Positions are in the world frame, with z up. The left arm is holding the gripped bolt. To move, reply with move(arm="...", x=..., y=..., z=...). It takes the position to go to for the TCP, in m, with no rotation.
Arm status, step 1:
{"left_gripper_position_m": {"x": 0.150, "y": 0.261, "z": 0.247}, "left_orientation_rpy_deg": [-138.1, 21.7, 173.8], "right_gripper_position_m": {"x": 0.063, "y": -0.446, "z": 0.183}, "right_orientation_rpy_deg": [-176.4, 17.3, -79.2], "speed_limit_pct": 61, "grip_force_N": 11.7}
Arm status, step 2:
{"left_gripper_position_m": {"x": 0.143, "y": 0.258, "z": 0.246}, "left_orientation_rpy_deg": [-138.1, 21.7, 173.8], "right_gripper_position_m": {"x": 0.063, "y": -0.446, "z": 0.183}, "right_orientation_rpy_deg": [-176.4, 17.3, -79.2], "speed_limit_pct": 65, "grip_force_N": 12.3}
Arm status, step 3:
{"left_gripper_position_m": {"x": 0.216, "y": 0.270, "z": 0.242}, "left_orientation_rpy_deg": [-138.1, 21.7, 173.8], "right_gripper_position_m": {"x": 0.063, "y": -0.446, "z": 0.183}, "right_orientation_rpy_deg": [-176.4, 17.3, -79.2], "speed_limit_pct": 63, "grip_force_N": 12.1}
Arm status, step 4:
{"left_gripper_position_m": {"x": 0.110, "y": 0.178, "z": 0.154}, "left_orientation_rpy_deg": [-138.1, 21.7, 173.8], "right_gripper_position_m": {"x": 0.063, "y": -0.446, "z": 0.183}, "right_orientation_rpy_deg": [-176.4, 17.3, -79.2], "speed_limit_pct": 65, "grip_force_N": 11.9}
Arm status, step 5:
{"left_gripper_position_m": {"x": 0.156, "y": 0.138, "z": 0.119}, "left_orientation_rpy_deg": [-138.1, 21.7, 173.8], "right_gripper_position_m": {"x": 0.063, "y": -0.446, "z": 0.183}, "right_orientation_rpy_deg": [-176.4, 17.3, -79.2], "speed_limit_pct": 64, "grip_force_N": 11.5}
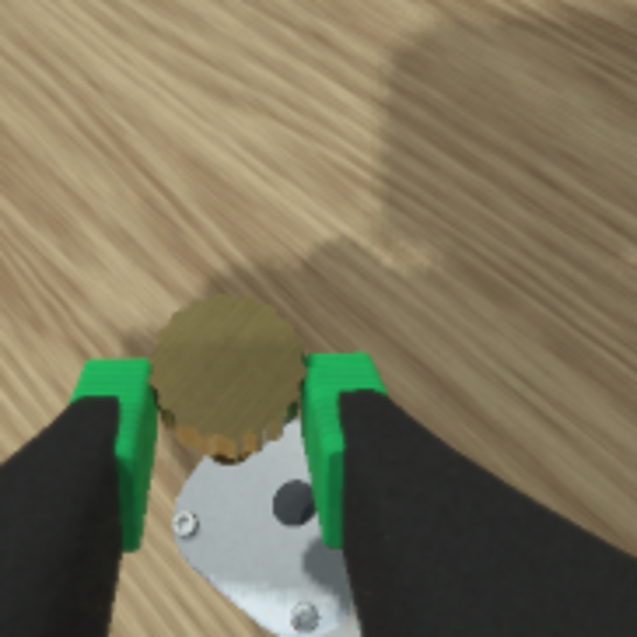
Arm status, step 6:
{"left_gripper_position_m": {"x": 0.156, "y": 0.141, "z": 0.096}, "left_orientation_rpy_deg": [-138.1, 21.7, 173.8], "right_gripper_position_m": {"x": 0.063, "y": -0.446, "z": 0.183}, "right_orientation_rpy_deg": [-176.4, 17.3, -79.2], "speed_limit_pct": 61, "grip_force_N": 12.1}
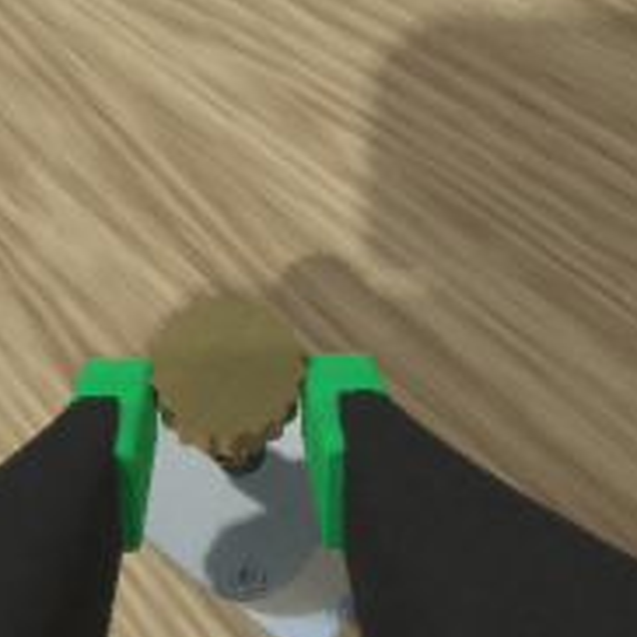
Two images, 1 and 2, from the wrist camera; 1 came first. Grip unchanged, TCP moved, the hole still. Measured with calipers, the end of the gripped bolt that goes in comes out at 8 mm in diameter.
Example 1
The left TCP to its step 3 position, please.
move(arm="left", x=0.216, y=0.270, z=0.242)
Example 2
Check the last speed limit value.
61%
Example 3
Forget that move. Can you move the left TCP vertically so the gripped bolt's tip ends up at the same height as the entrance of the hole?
move(arm="left", x=0.156, y=0.141, z=0.091)
